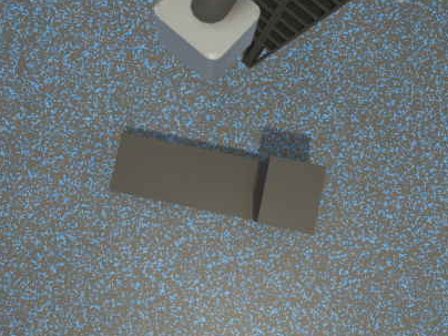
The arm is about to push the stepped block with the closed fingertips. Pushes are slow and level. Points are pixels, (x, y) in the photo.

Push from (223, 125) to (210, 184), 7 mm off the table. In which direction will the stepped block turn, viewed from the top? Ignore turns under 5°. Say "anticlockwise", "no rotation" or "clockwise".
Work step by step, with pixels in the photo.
In the photo, it goes mostly down.
The center of mass is at (240, 186).
The push's line passes left of the center of mass.
Pushing down, left of the center of mass, turns it counterclockwise.
Answer: anticlockwise
